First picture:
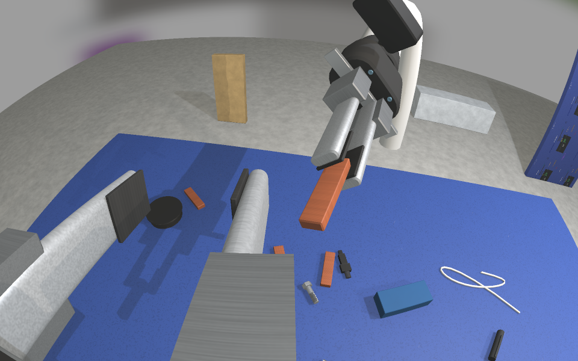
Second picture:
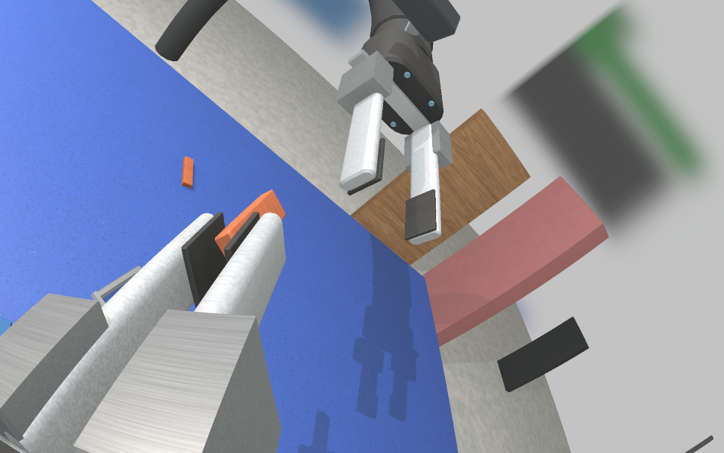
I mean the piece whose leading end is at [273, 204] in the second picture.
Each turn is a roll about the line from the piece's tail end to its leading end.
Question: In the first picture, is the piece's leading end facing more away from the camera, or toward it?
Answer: toward

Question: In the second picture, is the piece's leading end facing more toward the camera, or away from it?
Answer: away

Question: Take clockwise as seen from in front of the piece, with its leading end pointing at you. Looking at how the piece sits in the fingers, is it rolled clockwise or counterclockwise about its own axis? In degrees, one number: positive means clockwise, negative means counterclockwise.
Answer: 25
